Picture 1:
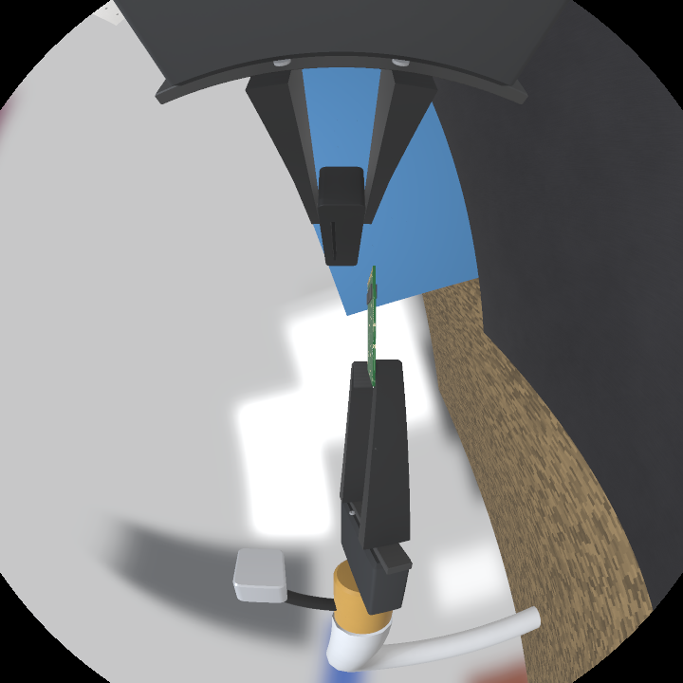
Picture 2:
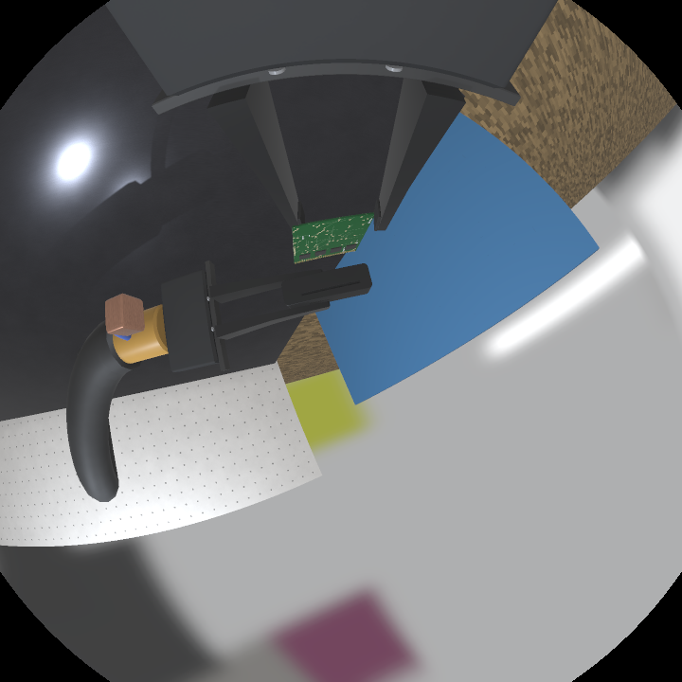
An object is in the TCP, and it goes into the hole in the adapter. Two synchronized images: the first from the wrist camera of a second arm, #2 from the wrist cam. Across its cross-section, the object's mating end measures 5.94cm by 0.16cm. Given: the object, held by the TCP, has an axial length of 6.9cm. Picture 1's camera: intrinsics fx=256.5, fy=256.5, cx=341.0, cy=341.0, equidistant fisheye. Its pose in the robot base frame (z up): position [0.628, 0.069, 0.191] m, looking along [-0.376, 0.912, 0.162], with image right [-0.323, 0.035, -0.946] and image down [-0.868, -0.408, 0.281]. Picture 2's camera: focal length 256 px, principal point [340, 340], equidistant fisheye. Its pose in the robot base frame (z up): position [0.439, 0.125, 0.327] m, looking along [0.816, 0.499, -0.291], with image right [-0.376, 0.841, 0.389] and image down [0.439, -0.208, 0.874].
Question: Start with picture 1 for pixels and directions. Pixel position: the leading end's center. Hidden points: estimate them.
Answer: [370, 275]
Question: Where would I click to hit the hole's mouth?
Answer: [333, 244]
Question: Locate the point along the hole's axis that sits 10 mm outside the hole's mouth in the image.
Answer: [333, 256]
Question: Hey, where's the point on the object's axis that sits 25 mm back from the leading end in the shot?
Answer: [371, 311]
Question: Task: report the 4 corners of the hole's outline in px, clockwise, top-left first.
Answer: [330, 222], [334, 222], [336, 260], [333, 260]
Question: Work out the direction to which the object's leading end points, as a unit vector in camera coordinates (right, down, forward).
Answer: [0.00, -1.00, -0.06]
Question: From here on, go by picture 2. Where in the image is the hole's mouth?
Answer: [330, 287]
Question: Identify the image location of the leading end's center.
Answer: [325, 256]
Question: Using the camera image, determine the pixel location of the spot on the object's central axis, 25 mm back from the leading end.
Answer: [328, 245]
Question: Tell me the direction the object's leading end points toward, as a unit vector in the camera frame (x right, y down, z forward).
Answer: [-0.15, 0.06, 0.99]
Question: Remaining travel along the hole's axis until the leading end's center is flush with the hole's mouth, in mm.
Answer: 23.1 mm
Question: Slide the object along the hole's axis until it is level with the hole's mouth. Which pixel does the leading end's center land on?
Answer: [326, 264]
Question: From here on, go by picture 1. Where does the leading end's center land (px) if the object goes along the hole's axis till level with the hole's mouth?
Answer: [369, 245]
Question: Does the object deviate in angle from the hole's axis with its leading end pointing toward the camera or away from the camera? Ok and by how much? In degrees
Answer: 8.7° toward
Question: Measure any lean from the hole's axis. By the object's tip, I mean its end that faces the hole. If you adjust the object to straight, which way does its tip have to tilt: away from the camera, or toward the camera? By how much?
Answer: Away from the camera, 8.7 degrees
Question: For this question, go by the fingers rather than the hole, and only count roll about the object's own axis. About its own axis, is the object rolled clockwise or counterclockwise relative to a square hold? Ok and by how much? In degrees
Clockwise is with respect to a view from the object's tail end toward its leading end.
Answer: 14.4° counterclockwise
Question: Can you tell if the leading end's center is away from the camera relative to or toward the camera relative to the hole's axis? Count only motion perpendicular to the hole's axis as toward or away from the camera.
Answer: Away
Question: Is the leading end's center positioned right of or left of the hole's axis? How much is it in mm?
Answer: 25.3 mm right
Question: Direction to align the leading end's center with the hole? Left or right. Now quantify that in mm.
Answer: 25.3 mm left
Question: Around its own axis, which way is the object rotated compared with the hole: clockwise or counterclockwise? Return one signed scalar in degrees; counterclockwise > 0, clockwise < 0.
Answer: +3.0
